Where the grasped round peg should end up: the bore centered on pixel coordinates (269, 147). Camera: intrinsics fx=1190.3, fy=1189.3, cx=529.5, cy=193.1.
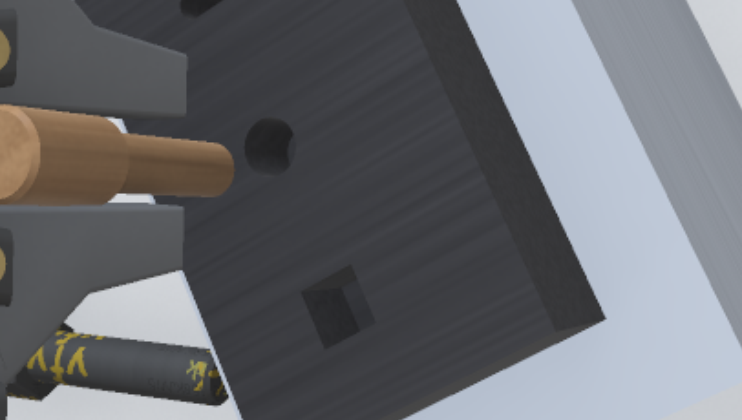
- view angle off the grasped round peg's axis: 36.0 degrees
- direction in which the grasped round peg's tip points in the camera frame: [0.36, 0.03, 0.93]

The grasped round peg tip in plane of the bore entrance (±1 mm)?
yes
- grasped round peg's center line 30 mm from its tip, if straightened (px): (8, 155)
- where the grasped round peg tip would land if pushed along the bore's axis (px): (212, 169)

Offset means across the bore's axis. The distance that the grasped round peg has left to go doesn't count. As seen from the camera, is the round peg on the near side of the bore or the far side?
far

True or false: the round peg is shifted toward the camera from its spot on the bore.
False

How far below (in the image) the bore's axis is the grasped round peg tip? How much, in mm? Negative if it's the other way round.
3

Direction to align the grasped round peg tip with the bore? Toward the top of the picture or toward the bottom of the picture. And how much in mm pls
up, 3 mm
